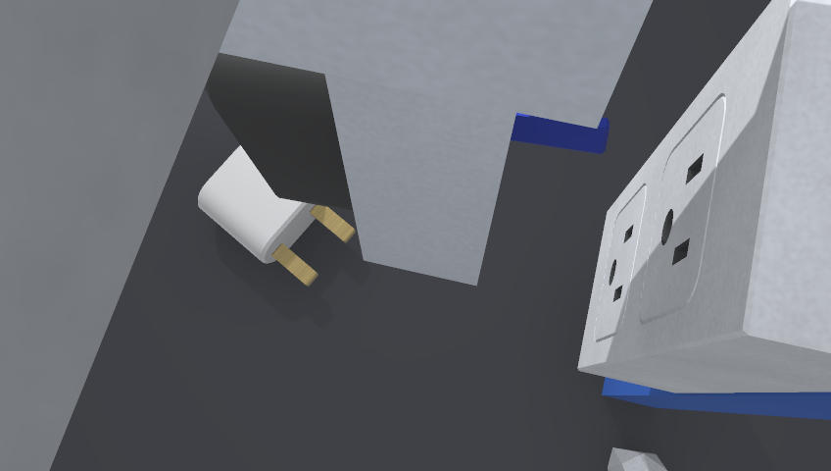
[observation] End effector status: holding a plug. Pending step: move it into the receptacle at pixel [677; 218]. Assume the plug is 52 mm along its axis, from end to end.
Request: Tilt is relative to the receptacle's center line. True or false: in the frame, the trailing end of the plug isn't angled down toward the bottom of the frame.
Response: False
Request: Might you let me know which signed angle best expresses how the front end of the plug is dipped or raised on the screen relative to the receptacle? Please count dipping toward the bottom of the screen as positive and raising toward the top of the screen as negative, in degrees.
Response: -3°
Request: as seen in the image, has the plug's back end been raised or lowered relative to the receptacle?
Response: it's been lowered.
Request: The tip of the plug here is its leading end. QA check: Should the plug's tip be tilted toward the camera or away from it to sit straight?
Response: The tip should be tilted 7° away from the camera.
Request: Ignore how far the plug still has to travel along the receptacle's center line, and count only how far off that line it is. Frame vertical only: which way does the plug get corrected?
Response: Toward the bottom
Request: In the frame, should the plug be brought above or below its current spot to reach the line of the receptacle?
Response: Below
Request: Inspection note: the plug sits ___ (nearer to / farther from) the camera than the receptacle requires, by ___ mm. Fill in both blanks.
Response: Nearer to, 9.8 mm
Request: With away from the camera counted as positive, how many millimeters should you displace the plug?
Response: 9.8 mm
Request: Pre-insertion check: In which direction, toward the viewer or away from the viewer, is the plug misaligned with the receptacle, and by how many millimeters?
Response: Toward the viewer, 9.8 mm
